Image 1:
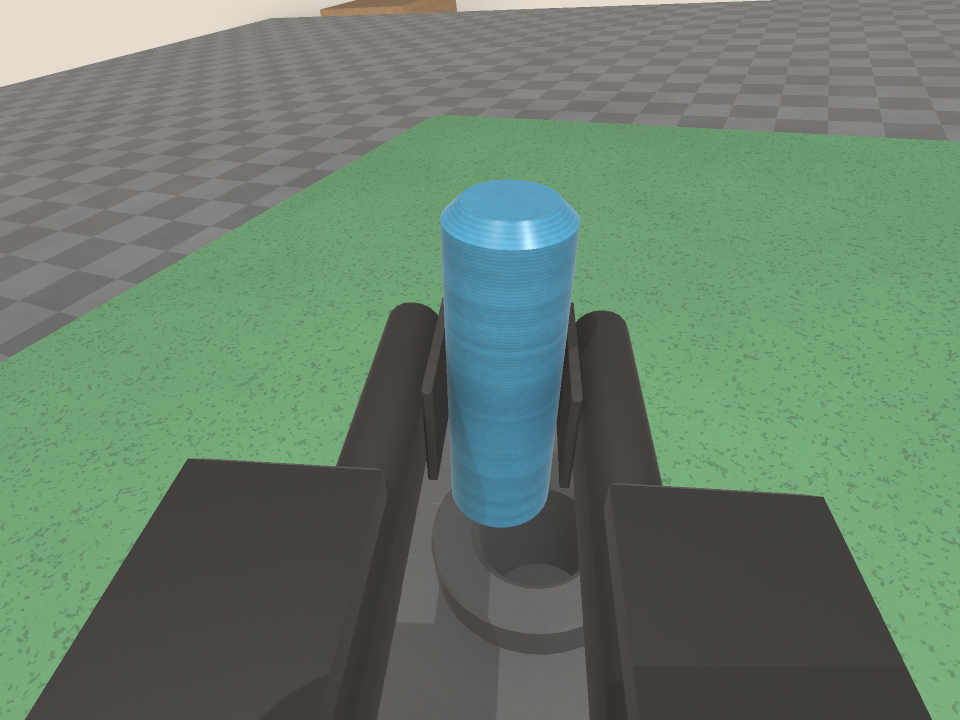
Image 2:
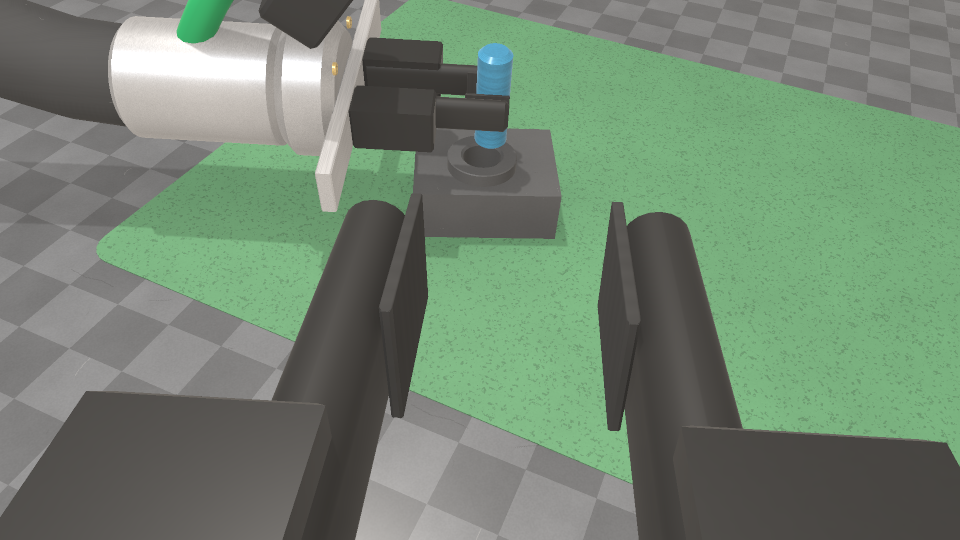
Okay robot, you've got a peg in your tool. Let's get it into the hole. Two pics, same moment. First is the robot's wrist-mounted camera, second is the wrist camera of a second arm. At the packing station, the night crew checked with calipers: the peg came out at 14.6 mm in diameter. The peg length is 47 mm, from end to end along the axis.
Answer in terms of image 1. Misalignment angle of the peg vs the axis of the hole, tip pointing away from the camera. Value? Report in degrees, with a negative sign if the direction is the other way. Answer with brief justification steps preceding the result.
If it were straight, the peg would be seen about 39° from end-on
It's seen about 38° from end-on
Its back end leans 39 - 38 = 1° nearer to the camera, so its tip points further from the camera
Answer: 1

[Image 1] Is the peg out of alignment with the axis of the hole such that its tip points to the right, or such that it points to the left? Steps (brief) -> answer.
Tip at [499, 495]
30 mm back along its center line: [505, 337]
If it were straight, that would be at [483, 336]
The difference has a component of 21.3 px to the right
At about 8.26 px/mm, that's 21.3 / 8.26 = 2.6 mm
Its back end leans asin(2.6 / 30) = 5° that way, so its tip points to the left
Answer: left

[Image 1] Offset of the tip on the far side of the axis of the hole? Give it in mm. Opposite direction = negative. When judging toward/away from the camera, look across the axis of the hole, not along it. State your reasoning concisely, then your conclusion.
Image 1: tip at [499, 495], hole at [535, 528]
Image 2: tip at [490, 141], hole at [482, 154]
Let g be the gap along the axis, d the offset away from image 1's camera, and s the offset to the right in image 1
s ≈ -5.1 mm
In image 1 it looks 5.0 mm out along the axis: 0.58 g + 0.81 d + 0.04 s = 5.0
In image 2 it looks 6.2 mm out along the axis: 0.81 g + 0.05 d - 0.58 s = 6.2
Solving: g = 3.8 mm, d = 3.7 mm
Answer: 3.7

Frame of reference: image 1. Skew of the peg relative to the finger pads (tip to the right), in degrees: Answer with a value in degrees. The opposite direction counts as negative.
0
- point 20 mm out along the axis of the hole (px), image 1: [531, 435]
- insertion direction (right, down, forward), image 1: [0.09, 0.79, 0.61]
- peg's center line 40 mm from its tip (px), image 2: [494, 66]
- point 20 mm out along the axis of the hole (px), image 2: [484, 117]
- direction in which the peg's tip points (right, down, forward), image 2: [-0.04, 0.64, 0.76]
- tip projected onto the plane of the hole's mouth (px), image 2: [489, 148]
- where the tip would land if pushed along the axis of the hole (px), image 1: [501, 510]

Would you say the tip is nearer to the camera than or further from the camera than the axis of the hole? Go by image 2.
further

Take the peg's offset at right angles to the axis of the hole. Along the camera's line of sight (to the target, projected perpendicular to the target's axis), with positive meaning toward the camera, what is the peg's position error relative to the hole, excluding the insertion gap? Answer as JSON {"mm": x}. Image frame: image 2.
{"mm": -5.4}
